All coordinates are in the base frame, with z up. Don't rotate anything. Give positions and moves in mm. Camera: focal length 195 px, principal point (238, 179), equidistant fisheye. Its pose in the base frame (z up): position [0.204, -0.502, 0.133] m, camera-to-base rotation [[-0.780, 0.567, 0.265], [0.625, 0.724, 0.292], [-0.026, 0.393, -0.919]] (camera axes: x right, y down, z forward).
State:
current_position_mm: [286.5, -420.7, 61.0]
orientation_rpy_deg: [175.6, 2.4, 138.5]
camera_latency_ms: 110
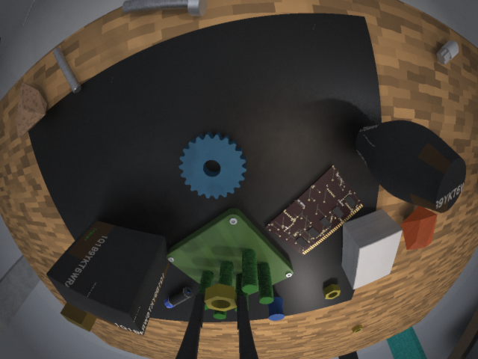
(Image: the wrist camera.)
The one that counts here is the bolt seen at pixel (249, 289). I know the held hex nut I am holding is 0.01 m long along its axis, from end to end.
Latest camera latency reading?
110 ms
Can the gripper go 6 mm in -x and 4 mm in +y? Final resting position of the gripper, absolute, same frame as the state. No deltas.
[280.5, -416.7, 61.0]
